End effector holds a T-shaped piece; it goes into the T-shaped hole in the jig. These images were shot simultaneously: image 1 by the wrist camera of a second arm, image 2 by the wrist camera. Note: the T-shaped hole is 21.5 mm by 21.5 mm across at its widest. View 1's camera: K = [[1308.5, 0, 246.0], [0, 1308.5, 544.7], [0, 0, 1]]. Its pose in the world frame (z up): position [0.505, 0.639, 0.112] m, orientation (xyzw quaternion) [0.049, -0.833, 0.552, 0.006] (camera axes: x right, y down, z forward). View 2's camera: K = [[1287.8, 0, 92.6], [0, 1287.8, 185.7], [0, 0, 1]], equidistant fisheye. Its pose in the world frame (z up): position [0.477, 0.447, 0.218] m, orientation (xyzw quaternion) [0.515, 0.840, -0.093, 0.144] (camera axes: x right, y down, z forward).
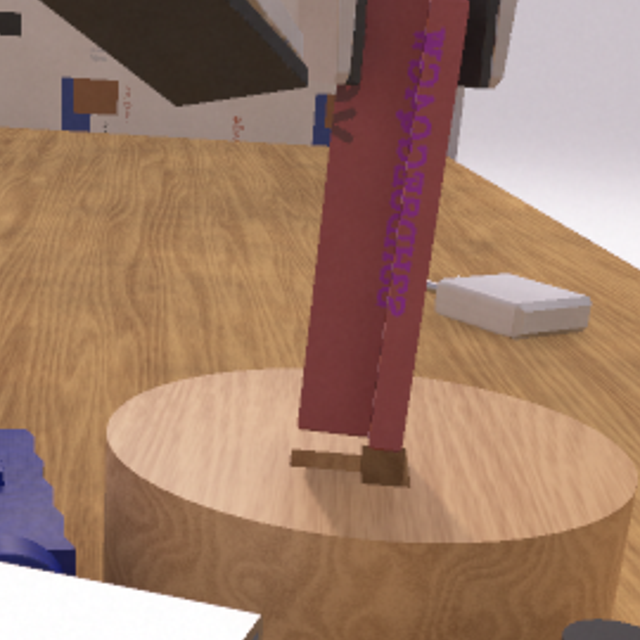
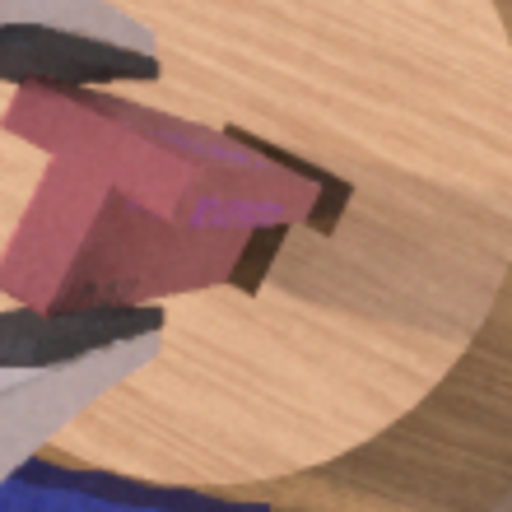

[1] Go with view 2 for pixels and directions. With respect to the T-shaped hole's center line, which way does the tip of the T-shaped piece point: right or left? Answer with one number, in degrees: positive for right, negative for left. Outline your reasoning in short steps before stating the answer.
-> Tip at (234, 214)
50 mm back along its center line: (138, 211)
If it were straight, that would be at (124, 220)
The difference has a component of 14.1 px right
At about 9.0 px/mm, that's 14.1 / 9.0 = 1.6 mm
Its tail end leans asin(1.6 / 50) = 2° that way, so its tip points left
Final answer: -2
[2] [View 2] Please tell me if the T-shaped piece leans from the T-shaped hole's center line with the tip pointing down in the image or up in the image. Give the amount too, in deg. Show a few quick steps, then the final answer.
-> Tip at (234, 214)
50 mm back along its center line: (138, 211)
If it were straight, that would be at (124, 220)
The difference has a component of 8.9 px up in the image
At about 9.46 px/mm, that's 8.9 / 9.46 = 0.9 mm
Its tail end leans asin(0.9 / 50) = 1° that way, so its tip points down in the image
Final answer: 1 degree down
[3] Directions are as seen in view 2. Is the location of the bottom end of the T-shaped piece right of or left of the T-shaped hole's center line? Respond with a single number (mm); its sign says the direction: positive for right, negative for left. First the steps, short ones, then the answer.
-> Tip at (234, 214), T-shaped hole at (258, 218)
Gap along the axis ≈ 5.3 mm
Pushed straight in, it lands at (243, 214)
Its miss has a component of 15.5 px left
Scale that way ≈ 6.63 px/mm
Offset = 15.5 / 6.63 = 2.3 mm
Final answer: -2.3
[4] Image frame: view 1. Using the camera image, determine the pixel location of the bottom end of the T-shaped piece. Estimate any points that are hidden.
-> (349, 430)
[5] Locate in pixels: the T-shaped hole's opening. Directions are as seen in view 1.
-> (349, 462)
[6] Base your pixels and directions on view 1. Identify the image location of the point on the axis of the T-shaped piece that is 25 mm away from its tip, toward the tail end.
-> (367, 295)
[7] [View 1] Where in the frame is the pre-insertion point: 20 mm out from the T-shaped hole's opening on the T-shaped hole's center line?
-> (360, 355)
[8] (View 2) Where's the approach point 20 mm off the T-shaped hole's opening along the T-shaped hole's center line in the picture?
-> (225, 220)
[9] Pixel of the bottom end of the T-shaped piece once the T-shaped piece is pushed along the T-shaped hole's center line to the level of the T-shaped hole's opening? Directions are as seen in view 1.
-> (346, 458)
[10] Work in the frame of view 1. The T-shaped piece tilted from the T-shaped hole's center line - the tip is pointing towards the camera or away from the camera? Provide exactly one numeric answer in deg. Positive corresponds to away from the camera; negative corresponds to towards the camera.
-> 1
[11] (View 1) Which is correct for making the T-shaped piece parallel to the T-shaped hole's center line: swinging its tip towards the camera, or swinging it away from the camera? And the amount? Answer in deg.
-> 1 degree towards
